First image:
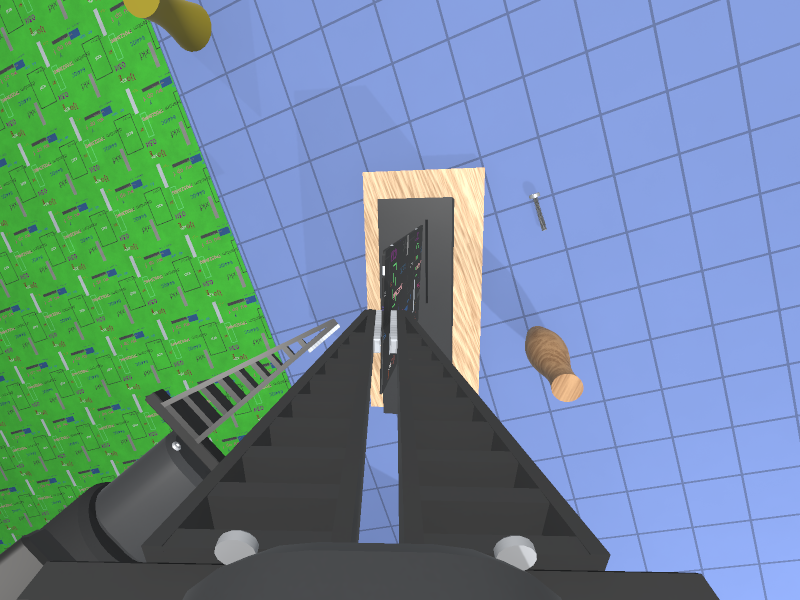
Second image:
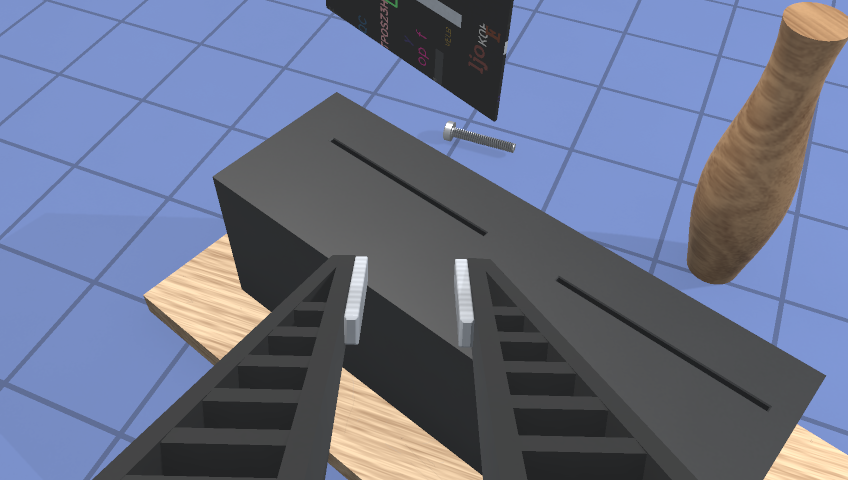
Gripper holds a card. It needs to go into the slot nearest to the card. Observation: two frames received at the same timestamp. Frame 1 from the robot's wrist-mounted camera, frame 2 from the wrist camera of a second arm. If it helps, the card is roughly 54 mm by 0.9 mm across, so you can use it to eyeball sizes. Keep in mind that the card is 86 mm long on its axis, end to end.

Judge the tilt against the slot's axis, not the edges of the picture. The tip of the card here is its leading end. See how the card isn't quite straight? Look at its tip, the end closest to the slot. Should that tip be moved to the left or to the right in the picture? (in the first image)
Left
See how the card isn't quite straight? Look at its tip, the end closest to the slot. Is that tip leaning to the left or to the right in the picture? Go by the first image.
Right
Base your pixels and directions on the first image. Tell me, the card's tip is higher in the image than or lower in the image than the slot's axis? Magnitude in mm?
Lower, 1.3 mm
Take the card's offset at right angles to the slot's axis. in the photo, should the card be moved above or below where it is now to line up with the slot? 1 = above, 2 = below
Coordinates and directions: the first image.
1
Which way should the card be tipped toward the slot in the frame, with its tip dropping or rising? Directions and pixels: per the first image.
dropping
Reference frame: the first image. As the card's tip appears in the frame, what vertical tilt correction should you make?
Tip tilted down
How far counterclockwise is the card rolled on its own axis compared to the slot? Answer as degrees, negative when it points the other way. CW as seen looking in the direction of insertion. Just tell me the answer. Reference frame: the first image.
-3.7
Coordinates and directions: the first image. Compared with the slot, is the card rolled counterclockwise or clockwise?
Clockwise
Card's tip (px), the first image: x=419, y=274
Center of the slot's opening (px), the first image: x=426, y=262
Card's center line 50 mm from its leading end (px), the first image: x=402, y=298
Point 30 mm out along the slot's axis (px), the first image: x=421, y=269
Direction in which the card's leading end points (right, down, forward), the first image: [0.22, -0.28, 0.93]
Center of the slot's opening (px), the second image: x=404, y=184
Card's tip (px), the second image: x=406, y=61
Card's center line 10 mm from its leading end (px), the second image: x=407, y=26
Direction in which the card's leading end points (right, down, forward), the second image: [-0.03, 0.60, 0.80]
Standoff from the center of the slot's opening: 40.5 mm
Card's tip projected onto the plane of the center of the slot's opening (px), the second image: x=407, y=186
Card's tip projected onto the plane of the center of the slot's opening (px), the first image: x=426, y=264
